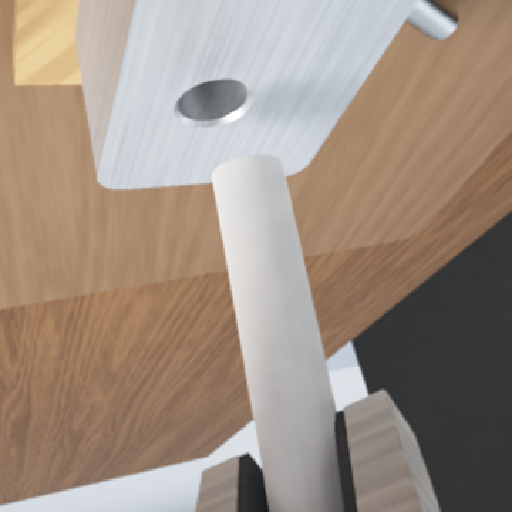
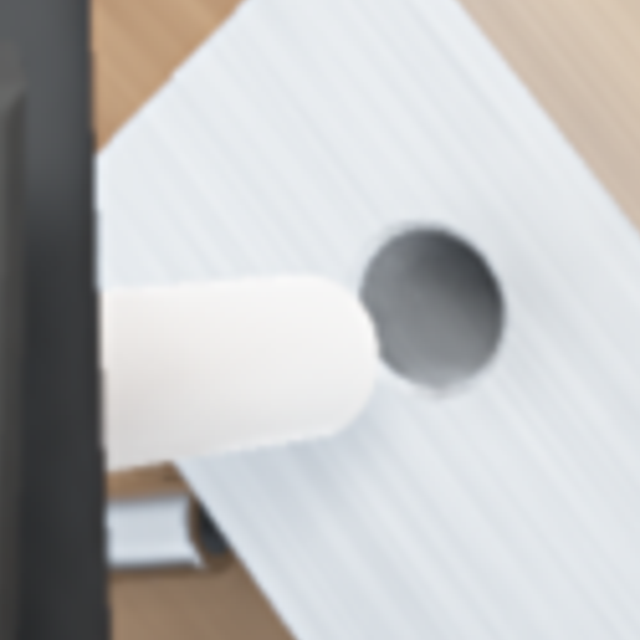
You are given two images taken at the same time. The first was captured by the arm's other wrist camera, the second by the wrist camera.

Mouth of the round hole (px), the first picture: (214, 104)
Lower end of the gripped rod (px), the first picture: (247, 170)
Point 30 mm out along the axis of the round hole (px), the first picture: (250, 239)
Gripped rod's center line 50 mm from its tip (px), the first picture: (301, 446)
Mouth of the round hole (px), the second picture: (424, 310)
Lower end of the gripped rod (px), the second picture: (306, 356)
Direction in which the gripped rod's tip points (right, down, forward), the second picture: [0.67, -0.06, 0.74]
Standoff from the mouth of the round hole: 15.5 mm
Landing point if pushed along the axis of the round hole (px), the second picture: (396, 328)
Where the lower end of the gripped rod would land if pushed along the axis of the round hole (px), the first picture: (229, 105)
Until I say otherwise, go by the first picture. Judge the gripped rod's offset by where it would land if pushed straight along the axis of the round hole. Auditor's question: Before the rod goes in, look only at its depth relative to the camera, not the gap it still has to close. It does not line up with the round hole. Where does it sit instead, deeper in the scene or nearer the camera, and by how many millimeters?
Deeper in the scene, 1.7 mm
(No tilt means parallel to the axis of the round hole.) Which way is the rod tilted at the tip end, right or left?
Right
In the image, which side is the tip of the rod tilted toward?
Right
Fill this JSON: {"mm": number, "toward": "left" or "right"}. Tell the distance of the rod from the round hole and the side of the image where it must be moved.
{"mm": 2.9, "toward": "left"}
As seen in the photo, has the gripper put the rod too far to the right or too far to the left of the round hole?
It has put it too far to the right.
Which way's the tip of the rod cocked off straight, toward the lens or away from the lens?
Toward
